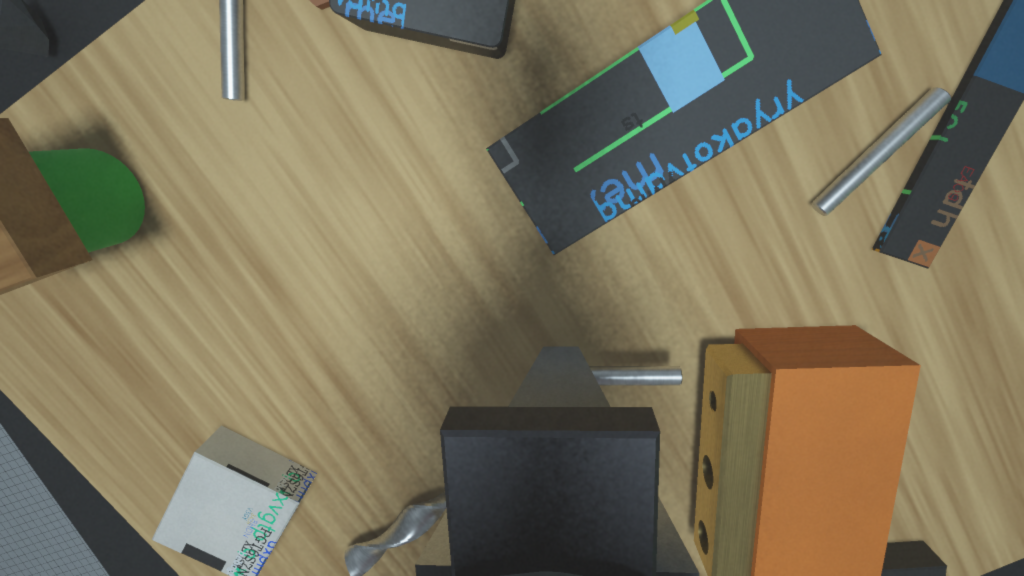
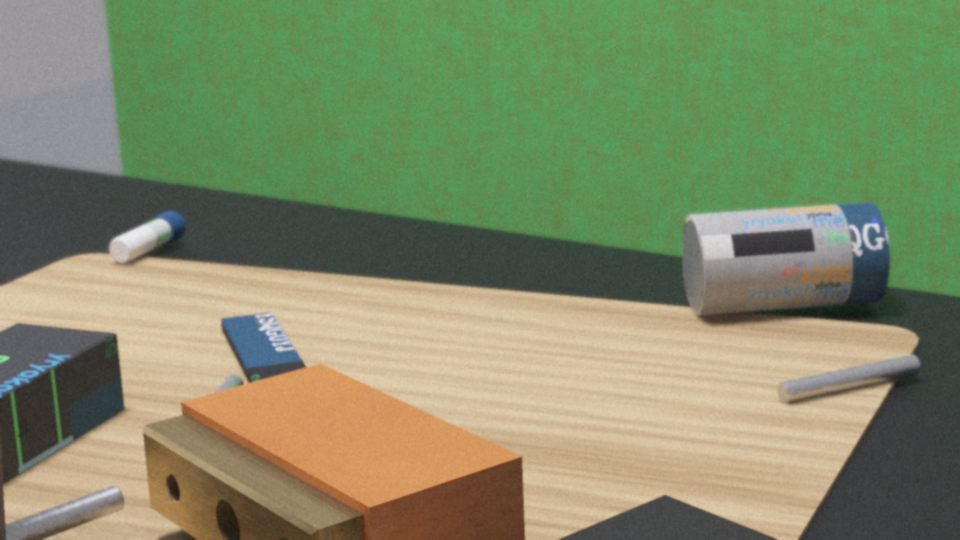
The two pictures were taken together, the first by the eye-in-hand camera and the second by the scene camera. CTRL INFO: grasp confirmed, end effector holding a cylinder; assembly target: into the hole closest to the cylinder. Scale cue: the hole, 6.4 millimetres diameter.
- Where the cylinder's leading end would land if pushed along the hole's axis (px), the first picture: (712, 374)
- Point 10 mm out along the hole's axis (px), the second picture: (134, 499)

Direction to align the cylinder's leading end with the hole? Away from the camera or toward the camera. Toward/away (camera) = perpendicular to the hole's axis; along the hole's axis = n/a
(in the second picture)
Toward

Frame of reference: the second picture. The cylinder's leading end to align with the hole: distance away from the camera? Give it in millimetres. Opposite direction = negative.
-8.3

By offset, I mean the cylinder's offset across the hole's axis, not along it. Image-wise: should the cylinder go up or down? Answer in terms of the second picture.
Down

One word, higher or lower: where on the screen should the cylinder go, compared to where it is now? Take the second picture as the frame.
lower
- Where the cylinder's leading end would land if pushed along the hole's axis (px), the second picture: (157, 485)
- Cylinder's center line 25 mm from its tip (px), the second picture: (19, 533)
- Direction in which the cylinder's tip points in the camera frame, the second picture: [0.79, -0.26, 0.55]
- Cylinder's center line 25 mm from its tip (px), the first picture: (601, 375)
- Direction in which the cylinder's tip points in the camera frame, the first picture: [1.00, -0.02, -0.09]

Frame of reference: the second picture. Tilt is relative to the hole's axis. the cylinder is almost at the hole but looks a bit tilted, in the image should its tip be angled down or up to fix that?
its tip should be angled down.
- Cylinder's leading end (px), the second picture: (119, 497)
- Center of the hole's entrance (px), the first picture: (712, 401)
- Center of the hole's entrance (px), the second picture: (173, 488)
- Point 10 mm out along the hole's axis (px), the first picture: (681, 402)
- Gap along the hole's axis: 10.0 mm
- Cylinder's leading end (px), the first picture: (680, 375)

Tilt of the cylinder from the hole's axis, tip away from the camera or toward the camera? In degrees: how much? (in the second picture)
Toward, 1°

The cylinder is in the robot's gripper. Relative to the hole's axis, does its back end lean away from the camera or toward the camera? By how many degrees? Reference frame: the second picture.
Away, 1°
